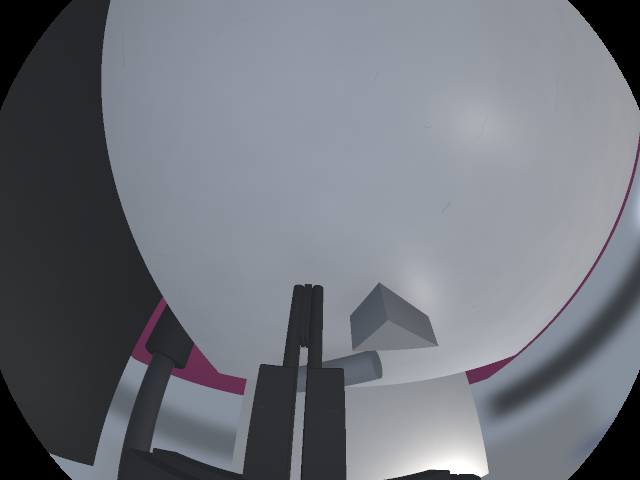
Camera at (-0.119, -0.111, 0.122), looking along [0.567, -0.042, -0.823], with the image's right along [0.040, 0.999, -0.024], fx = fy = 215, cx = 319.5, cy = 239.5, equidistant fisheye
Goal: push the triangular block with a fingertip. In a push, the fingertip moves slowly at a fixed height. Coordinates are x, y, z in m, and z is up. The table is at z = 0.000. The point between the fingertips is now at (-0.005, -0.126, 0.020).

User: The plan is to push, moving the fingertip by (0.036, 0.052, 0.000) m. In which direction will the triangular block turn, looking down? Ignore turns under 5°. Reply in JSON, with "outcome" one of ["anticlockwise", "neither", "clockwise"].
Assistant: {"outcome": "neither"}

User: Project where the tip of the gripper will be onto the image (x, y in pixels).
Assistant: (374, 317)

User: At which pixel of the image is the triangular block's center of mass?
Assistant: (392, 323)
